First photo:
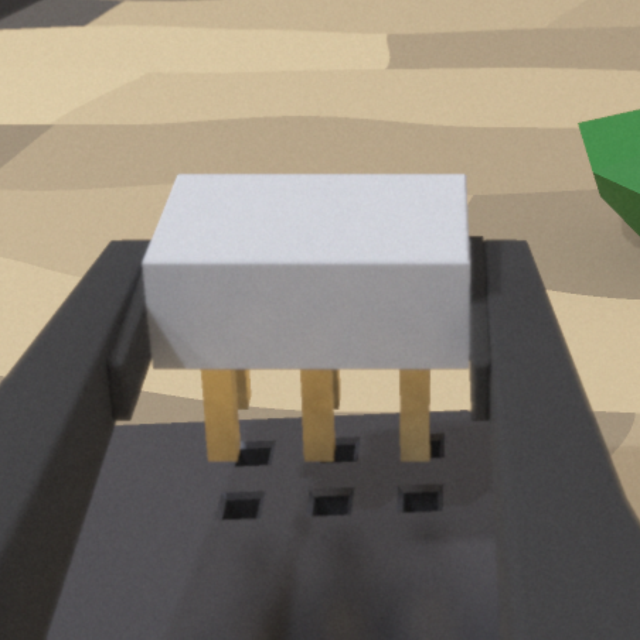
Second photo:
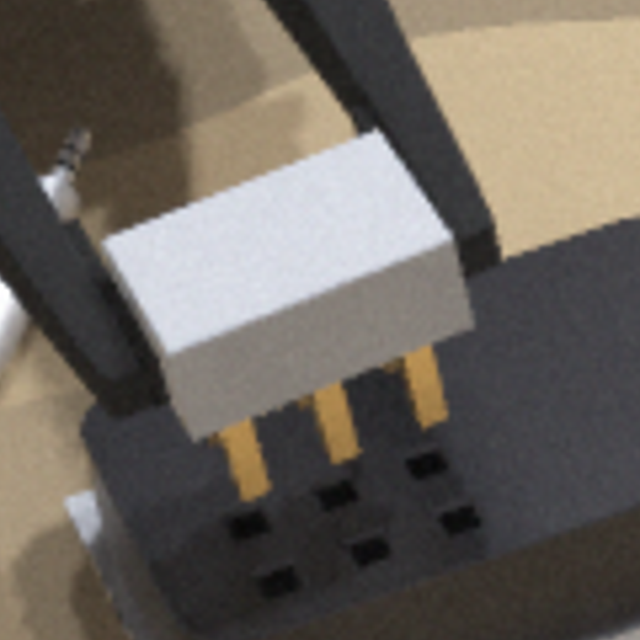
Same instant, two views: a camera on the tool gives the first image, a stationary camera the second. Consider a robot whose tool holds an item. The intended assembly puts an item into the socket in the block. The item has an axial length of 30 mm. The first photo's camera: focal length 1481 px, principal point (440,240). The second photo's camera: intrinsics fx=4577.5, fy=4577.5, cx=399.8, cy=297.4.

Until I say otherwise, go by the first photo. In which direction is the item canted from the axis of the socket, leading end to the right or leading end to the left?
left
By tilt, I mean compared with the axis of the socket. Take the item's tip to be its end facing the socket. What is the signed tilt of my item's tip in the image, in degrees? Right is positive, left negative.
-4°
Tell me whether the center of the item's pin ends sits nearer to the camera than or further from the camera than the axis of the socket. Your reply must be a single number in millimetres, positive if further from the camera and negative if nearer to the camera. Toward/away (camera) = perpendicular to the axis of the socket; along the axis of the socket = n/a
-5.6
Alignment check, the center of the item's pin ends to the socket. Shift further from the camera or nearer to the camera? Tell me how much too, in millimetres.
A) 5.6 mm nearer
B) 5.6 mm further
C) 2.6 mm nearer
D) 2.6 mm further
B
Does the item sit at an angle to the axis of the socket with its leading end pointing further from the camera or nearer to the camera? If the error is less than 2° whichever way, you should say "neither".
neither
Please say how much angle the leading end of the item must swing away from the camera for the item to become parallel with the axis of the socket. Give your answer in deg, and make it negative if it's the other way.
0
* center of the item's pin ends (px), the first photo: (323,426)
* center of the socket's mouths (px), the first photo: (333,475)
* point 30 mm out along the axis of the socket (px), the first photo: (310,282)
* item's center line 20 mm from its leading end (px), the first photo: (317,290)
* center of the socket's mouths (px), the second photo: (353,518)
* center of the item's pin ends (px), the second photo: (324,423)
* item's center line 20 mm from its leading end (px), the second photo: (292,303)
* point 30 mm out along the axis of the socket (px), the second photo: (320,333)
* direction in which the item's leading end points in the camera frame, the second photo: [0.19, 0.75, 0.64]
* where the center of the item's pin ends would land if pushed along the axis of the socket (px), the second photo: (337,493)
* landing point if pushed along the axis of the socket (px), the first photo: (332,500)
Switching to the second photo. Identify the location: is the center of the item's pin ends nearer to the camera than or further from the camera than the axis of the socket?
further
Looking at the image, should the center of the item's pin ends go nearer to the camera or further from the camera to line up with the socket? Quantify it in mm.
5.4 mm nearer
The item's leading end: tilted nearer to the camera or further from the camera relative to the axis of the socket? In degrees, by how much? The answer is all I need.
1° further
